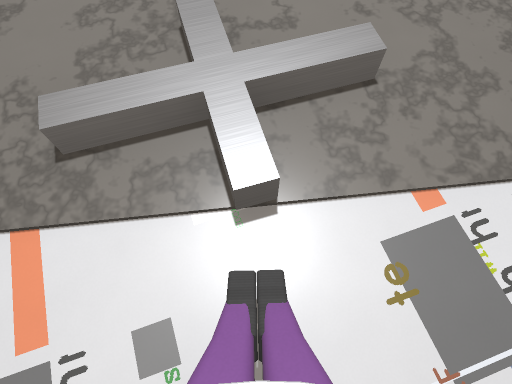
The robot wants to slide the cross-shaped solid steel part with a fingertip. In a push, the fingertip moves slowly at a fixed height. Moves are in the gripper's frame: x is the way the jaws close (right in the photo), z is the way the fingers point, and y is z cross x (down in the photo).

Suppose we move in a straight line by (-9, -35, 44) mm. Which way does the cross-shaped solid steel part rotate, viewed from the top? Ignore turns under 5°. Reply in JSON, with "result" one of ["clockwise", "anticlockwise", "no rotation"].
{"result": "no rotation"}

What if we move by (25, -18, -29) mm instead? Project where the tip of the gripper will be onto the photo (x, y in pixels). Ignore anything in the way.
(357, 305)
